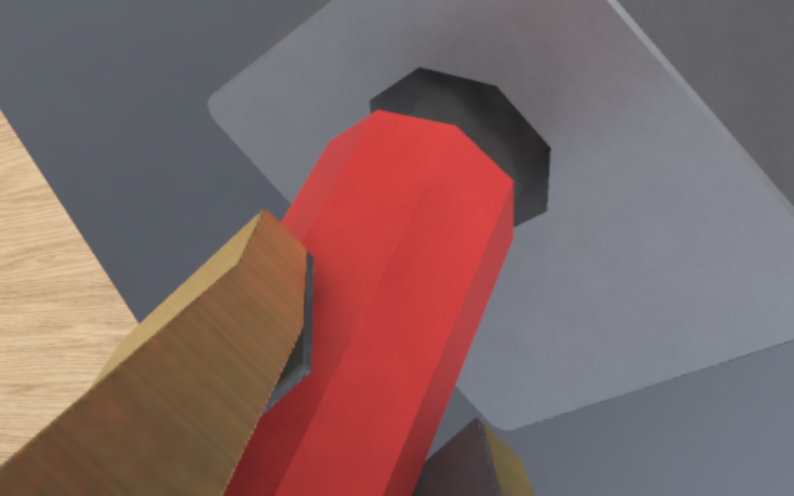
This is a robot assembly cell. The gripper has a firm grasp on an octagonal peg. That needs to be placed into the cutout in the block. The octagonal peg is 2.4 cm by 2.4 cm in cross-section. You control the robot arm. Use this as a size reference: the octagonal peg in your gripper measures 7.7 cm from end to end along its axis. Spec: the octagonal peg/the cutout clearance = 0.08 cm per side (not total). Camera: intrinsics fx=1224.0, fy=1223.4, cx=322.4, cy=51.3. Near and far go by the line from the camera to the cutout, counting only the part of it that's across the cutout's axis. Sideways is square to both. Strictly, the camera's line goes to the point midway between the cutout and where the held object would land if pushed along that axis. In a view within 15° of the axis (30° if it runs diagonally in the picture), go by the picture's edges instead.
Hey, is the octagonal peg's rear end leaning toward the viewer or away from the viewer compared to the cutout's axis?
away

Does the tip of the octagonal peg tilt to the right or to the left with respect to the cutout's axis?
left

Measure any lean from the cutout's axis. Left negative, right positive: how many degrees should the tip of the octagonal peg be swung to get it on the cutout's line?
6.5°

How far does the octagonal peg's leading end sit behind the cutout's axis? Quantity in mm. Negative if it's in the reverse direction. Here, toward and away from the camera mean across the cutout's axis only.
-2.1

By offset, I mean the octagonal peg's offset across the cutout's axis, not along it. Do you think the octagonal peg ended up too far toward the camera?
Yes
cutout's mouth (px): [457, 154]
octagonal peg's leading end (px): [420, 189]
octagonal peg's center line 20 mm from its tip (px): [362, 307]
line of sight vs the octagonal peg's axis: 48.4 deg
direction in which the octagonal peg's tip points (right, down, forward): [0.39, -0.59, 0.71]
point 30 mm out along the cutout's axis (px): [355, 302]
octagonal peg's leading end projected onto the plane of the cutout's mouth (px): [455, 139]
